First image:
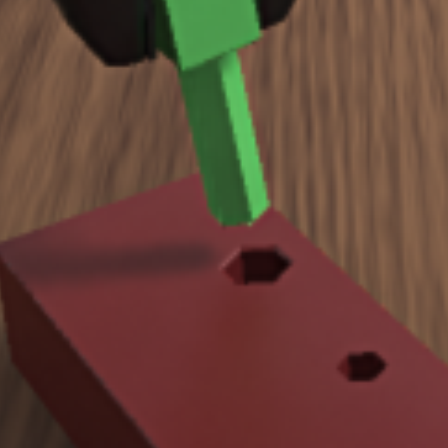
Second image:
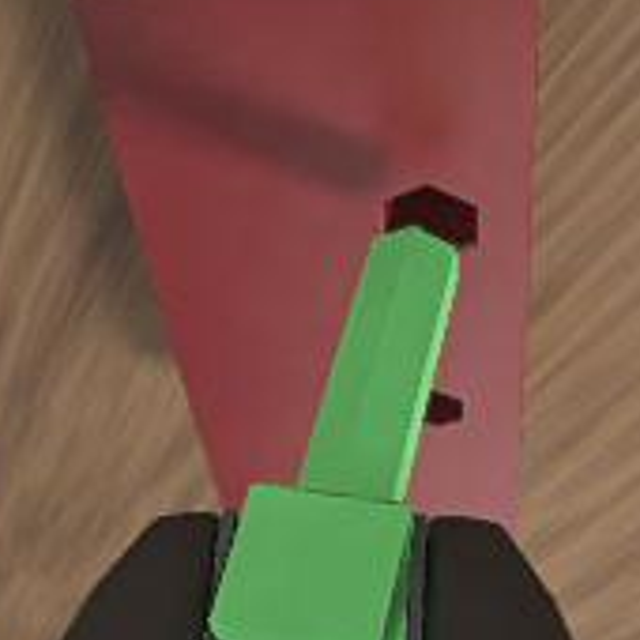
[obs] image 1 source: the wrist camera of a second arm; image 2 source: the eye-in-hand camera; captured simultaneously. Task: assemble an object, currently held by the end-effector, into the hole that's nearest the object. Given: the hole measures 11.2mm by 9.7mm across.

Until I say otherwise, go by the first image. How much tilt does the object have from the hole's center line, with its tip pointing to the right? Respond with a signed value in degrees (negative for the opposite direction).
6
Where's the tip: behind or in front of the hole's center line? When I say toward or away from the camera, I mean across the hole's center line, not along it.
behind
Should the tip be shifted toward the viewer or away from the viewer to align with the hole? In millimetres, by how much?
3.4 mm toward
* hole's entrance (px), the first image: [256, 264]
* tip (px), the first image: [239, 210]
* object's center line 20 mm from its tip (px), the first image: [217, 109]
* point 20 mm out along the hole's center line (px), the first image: [247, 160]
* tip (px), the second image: [416, 257]
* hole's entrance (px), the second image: [428, 225]
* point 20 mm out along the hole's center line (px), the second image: [409, 369]
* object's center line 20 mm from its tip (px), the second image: [372, 414]
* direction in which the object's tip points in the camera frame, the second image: [0.17, -0.87, 0.46]
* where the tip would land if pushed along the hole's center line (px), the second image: [424, 199]
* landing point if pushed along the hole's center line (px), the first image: [243, 254]
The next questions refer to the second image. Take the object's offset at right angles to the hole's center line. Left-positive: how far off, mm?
0.8 mm
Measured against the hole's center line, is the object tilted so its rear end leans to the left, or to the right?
left
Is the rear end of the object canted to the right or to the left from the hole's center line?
left
